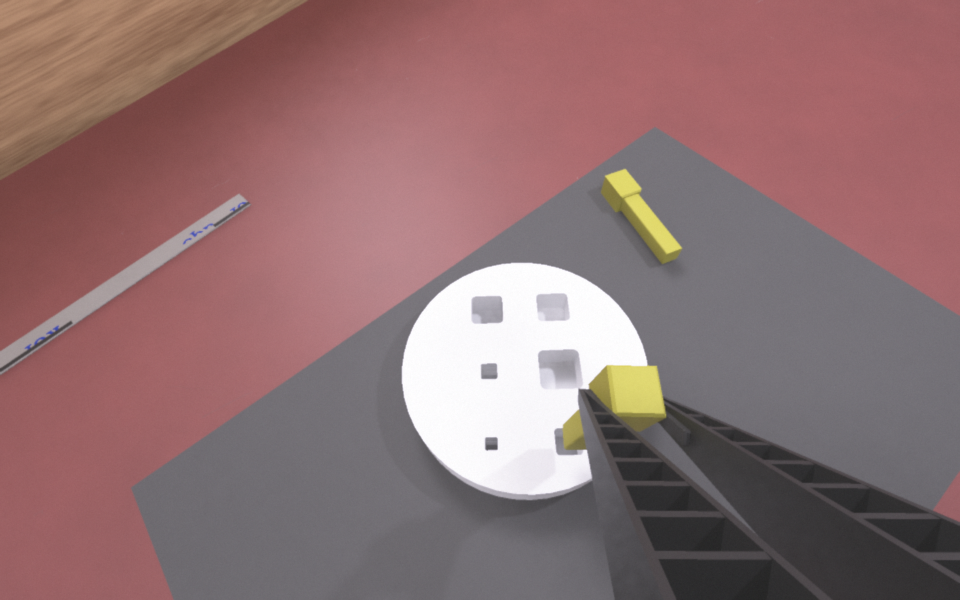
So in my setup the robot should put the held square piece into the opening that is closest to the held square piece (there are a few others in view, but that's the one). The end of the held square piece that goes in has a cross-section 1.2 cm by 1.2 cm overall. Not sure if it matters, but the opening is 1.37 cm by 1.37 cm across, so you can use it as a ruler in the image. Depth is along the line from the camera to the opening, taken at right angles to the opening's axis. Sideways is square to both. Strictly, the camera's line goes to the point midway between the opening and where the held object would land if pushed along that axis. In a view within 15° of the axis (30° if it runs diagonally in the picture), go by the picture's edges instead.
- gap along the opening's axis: 20 mm
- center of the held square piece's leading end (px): (575, 436)
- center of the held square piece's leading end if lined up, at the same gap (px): (573, 431)
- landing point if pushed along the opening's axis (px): (570, 446)
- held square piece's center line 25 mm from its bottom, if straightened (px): (584, 422)
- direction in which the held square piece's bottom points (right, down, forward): [-0.07, 0.46, 0.88]

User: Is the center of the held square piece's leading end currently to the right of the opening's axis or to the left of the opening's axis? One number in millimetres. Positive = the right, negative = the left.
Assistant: +2
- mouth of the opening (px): (568, 441)

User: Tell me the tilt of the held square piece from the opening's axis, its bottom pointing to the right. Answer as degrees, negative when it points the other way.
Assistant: -7
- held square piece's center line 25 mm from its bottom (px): (591, 424)
